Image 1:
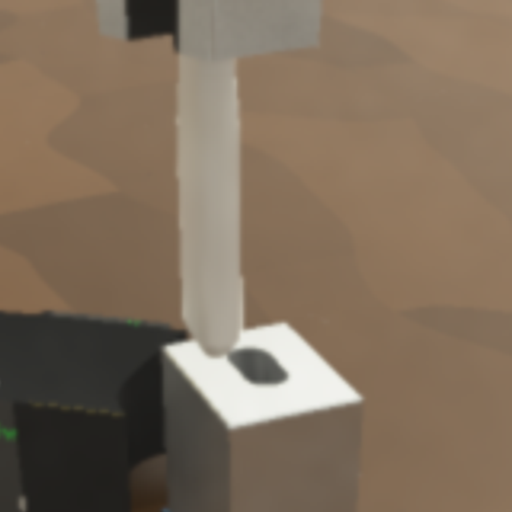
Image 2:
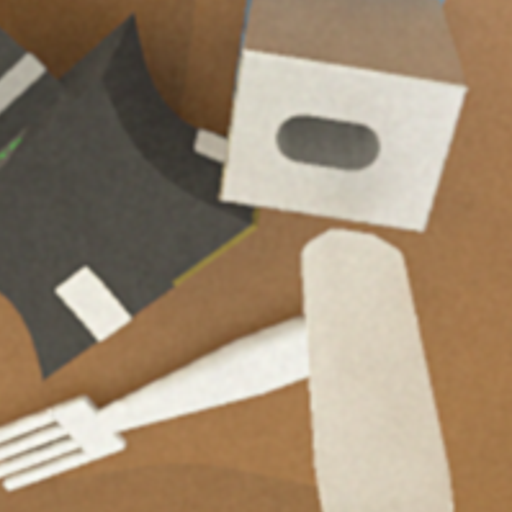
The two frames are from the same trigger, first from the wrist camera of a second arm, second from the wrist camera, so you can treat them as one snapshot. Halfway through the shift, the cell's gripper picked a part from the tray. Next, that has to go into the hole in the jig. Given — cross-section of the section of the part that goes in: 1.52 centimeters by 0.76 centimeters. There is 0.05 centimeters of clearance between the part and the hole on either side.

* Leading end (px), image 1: [212, 345]
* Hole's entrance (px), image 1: [257, 366]
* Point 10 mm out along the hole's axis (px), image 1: [258, 318]
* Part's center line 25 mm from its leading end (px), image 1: [209, 220]
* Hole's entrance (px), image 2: [328, 143]
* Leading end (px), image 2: [350, 244]
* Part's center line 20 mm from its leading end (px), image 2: [363, 336]
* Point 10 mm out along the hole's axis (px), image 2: [328, 176]
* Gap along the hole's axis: 9.4 mm
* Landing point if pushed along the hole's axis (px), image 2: [348, 210]
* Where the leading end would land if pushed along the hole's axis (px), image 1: [212, 391]
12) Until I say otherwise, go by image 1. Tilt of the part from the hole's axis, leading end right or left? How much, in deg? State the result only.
0°
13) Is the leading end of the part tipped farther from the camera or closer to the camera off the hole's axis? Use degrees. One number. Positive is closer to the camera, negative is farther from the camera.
-4
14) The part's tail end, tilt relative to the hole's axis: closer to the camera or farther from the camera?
Closer
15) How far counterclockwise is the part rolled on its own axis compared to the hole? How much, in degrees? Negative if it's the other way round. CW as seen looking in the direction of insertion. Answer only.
-3
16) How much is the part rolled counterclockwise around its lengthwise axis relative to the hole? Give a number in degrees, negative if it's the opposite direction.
-3
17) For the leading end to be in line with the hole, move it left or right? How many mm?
8.3 mm right
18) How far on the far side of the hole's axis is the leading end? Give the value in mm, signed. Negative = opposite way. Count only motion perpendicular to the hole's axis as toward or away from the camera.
-9.5
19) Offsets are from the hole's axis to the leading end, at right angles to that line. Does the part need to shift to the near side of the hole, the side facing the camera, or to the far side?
far
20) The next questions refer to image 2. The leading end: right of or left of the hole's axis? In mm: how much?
2.9 mm right
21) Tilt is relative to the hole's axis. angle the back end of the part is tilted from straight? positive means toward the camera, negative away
-3°
